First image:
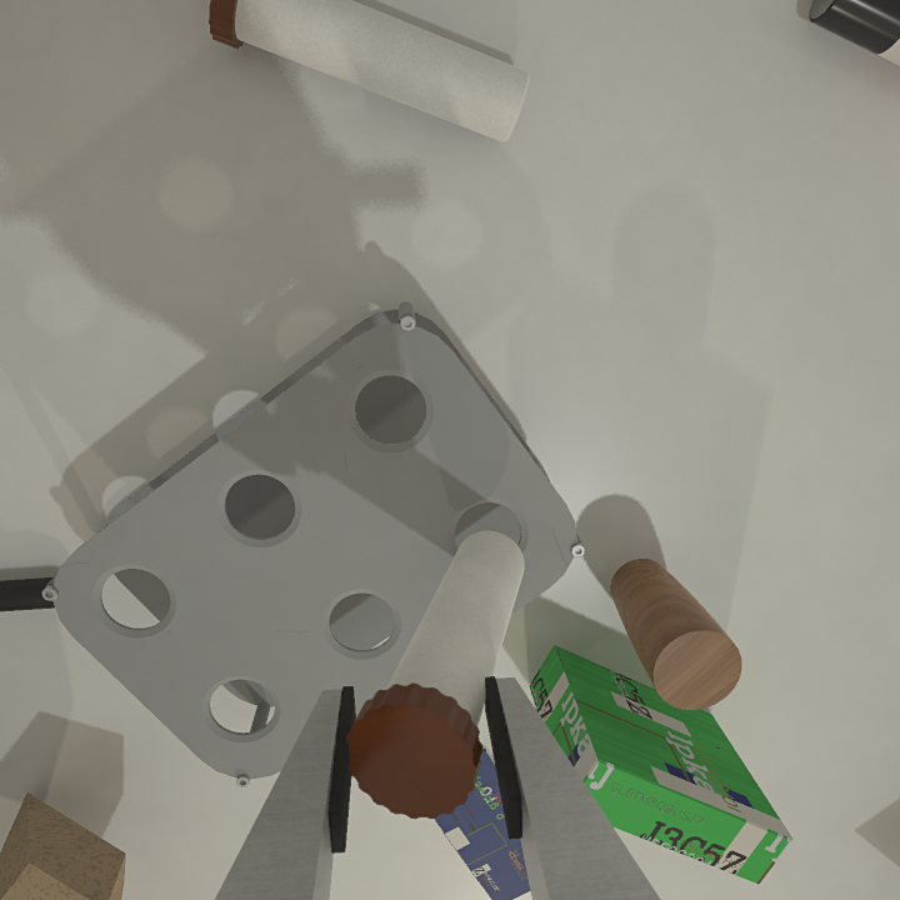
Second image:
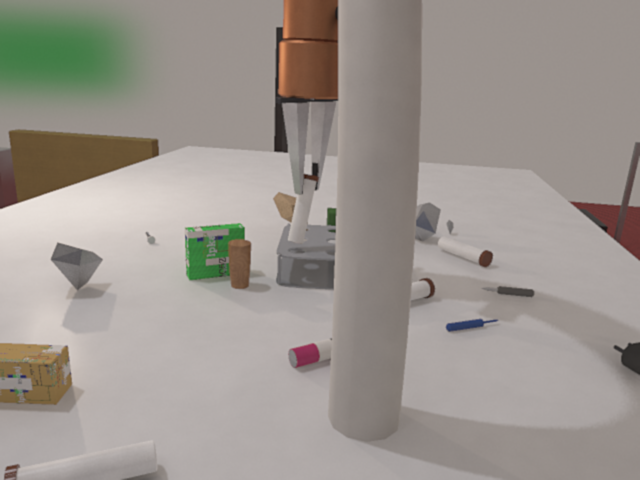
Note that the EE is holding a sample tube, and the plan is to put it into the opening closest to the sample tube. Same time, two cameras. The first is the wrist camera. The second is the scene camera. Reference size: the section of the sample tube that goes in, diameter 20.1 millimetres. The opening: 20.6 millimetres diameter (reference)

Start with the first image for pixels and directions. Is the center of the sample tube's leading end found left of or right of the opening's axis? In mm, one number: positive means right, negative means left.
-1.5
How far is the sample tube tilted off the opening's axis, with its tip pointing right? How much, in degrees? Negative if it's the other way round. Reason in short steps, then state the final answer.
Tip at (490, 561)
50 mm back along its center line: (453, 652)
If it were straight, that would be at (517, 653)
The difference has a component of 60.6 px left
At about 4.35 px/mm, that's 60.6 / 4.35 = 13.9 mm
Its tail end leans asin(13.9 / 50) = 16° that way, so its tip points right
So: 16
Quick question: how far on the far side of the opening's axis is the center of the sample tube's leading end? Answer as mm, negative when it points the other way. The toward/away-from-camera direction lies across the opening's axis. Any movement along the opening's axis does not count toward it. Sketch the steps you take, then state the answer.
The first image: tip at (490, 561), opening at (488, 535)
The second image: tip at (295, 242), opening at (297, 250)
Let g be the gap along the axis, d the offset away from the first image's camera, and s the offset to the right in the first image
s ≈ -1.5 mm
In the first image it looks 7.3 mm out along the axis: 0.4 g + 0.91 d + 0.01 s = 7.3
In the second image it looks 10.4 mm out along the axis: 0.94 g + 0.13 d - 0.3 s = 10.4
Solving: g = 10.1 mm, d = 3.6 mm
So: 3.6
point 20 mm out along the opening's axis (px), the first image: (497, 563)
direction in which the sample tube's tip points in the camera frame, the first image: [0.22, -0.28, 0.93]
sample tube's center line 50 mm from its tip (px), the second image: (303, 204)
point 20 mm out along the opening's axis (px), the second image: (297, 235)
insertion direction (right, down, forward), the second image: [-0.04, 0.95, 0.31]
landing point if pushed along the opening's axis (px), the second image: (295, 249)
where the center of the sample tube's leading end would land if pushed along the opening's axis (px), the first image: (486, 547)
